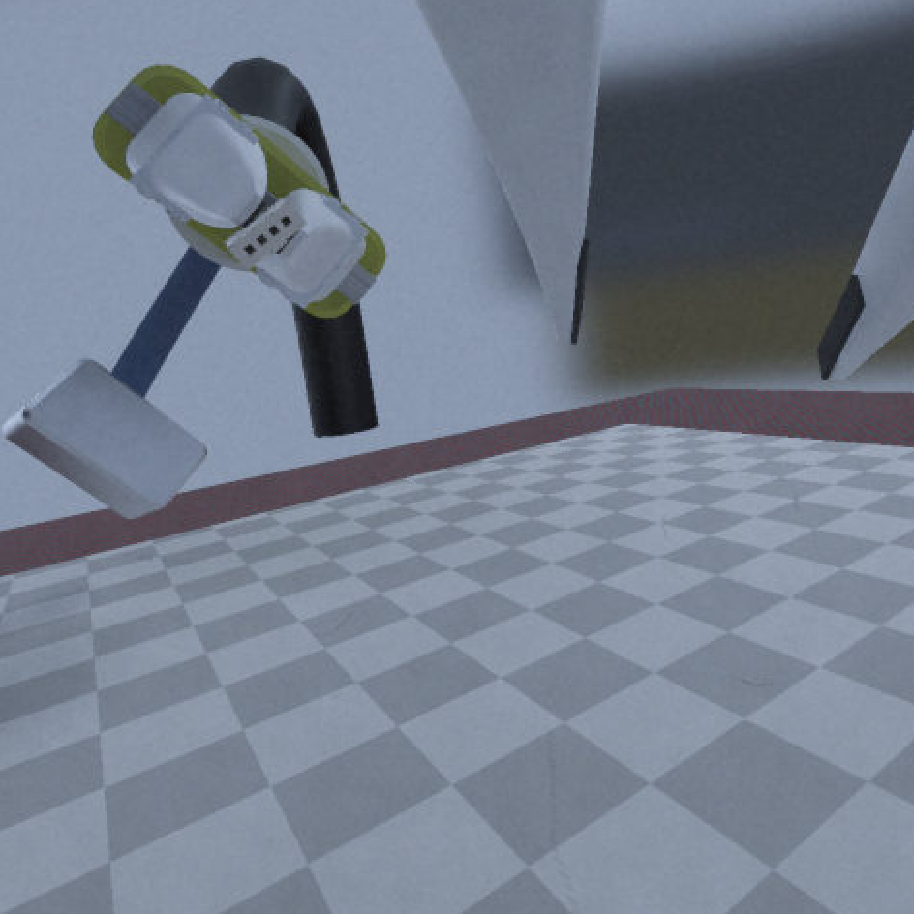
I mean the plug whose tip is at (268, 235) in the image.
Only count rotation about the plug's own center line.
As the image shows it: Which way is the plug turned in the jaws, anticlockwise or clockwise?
Clockwise
